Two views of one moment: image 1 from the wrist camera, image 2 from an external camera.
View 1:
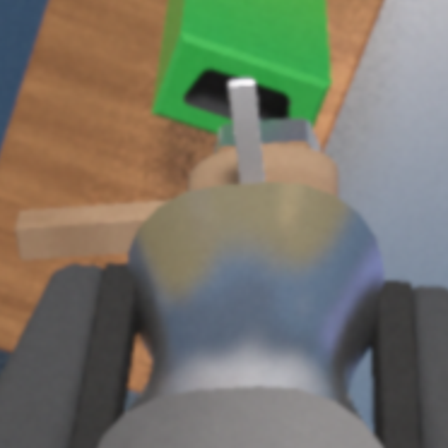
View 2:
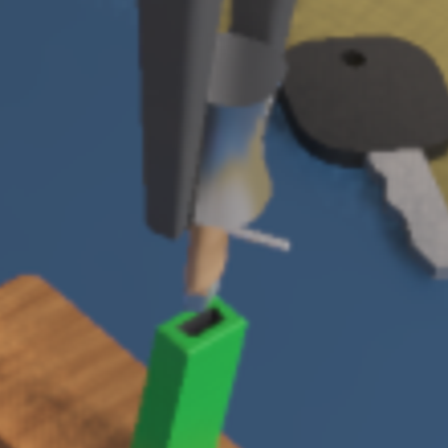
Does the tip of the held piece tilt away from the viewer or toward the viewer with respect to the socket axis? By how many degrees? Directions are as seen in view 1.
Toward, 6°
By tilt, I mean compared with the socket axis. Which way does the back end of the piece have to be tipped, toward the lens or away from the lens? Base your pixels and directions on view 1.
Toward the lens
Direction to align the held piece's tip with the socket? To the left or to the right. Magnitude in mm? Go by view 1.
Left, 1.6 mm
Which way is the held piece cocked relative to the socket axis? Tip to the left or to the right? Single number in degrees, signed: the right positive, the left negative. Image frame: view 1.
1
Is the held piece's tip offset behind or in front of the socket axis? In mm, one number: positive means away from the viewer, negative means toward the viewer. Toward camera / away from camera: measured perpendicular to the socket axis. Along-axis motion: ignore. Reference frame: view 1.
0.3
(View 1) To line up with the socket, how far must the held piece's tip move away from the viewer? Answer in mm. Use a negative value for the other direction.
-0.3
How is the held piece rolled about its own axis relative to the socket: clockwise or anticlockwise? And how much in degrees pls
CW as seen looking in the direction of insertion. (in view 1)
Anticlockwise, 25°
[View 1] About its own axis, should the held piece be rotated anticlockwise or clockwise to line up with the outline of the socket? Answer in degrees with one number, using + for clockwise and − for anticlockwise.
25
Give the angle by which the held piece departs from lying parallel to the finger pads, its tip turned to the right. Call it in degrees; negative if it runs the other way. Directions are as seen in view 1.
0
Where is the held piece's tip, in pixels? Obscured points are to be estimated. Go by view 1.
(265, 137)
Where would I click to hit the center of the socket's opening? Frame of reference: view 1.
(241, 100)
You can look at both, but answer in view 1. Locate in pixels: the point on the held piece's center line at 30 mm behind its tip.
(248, 412)
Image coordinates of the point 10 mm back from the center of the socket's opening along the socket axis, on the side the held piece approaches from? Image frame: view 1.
(238, 159)
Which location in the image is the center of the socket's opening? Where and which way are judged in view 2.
(202, 322)
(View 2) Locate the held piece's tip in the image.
(201, 298)
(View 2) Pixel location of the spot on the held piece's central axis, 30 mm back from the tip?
(222, 116)
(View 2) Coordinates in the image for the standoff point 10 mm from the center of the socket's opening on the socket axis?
(214, 268)
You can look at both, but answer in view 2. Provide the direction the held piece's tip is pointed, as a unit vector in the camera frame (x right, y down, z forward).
[0.06, 0.78, 0.63]
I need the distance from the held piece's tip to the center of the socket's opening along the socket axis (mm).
5.6 mm
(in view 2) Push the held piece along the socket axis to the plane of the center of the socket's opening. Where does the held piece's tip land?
(194, 329)
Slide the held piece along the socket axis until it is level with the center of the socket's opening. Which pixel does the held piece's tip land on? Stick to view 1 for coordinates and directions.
(266, 104)
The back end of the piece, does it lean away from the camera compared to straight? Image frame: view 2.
Yes
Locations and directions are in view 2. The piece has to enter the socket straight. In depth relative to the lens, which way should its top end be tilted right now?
Toward the lens
